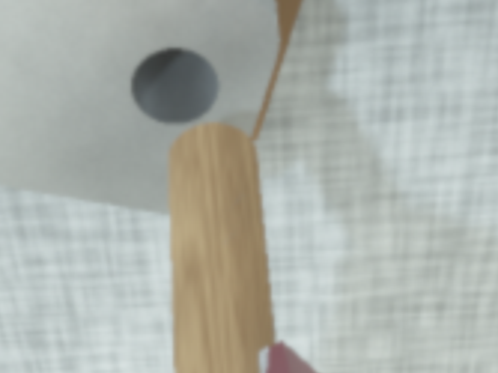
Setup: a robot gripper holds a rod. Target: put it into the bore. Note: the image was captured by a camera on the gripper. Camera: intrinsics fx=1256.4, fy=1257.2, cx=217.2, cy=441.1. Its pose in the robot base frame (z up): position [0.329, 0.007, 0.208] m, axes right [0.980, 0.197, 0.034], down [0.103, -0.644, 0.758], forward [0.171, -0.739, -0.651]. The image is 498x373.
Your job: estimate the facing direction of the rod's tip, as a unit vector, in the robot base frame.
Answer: [-0.01, 0.03, -1.00]
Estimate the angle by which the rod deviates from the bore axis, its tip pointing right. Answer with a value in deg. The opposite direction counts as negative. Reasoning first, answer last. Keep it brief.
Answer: Tip at [212, 152]
30 mm back along its center line: [221, 297]
If it were straight, that would be at [219, 292]
The difference has a component of 1.8 px right
At about 7.66 px/mm, that's 1.8 / 7.66 = 0.2 mm
Its rear end leans asin(0.2 / 30) = 0° that way
So: 0
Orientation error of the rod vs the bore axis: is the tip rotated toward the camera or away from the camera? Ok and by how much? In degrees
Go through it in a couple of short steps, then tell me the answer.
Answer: If it were straight, the rod would be seen about 36° from end-on
It's seen about 38° from end-on
Its rear end leans 38 - 36 = 2° away from the camera, so its tip points toward the camera
So: Toward, 2°
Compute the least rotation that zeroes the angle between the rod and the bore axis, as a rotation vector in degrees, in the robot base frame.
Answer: [-2, -1, 0]
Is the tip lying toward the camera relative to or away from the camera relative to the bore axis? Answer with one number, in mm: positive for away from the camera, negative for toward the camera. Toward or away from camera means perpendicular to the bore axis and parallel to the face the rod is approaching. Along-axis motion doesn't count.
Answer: 1.1
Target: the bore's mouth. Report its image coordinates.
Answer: [175, 87]
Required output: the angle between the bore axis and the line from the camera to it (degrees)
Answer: 34°
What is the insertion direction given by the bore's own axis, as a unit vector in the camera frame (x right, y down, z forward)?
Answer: [-0.03, -0.76, 0.65]
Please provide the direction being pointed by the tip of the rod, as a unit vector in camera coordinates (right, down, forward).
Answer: [-0.04, -0.78, 0.63]
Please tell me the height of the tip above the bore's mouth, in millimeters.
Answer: 15.2 mm
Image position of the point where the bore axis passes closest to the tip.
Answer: [176, 147]
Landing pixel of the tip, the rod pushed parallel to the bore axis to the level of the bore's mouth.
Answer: [209, 92]
